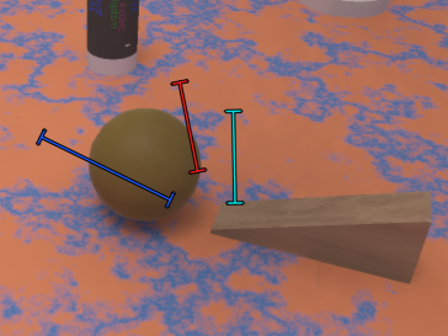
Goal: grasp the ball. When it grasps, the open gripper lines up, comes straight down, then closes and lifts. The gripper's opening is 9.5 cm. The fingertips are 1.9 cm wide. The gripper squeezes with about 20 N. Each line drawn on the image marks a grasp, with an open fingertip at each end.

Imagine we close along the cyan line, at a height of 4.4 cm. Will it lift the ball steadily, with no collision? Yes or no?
No
